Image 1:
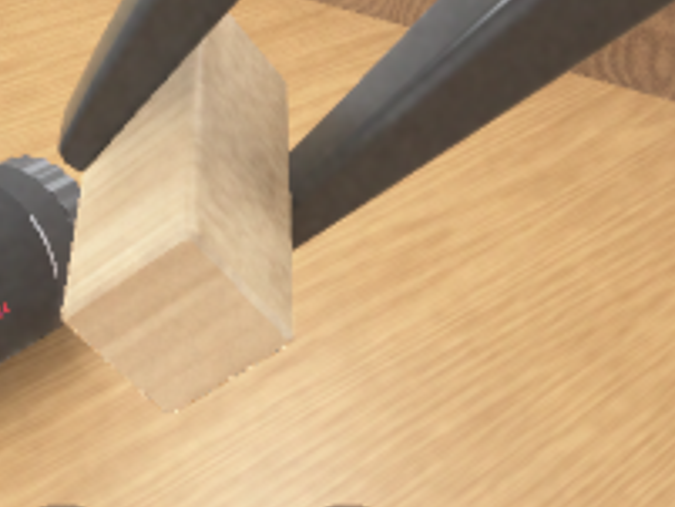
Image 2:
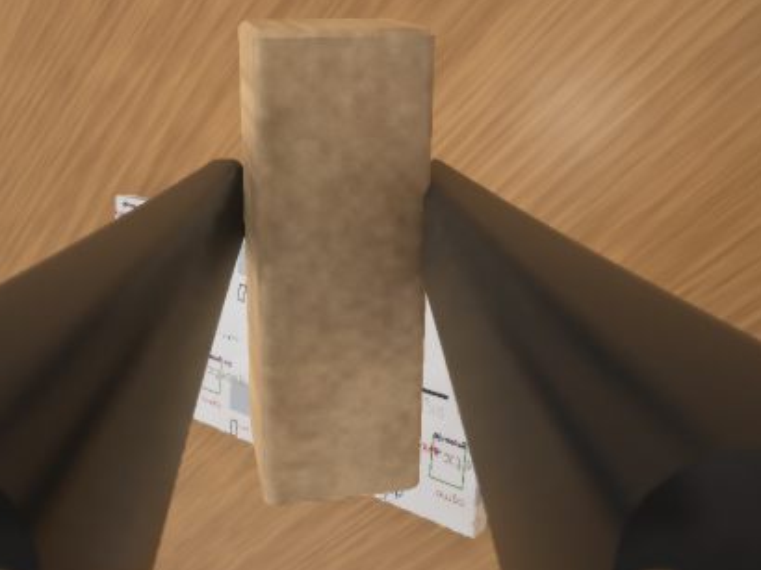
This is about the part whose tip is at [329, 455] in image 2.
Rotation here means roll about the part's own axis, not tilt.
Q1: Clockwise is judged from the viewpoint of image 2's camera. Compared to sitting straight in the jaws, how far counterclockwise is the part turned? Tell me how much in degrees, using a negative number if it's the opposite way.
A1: 11
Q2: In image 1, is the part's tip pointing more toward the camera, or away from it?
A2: Toward
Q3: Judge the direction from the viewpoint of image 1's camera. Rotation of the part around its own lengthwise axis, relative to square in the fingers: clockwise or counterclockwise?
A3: Clockwise
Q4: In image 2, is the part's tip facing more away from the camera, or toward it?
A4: Away
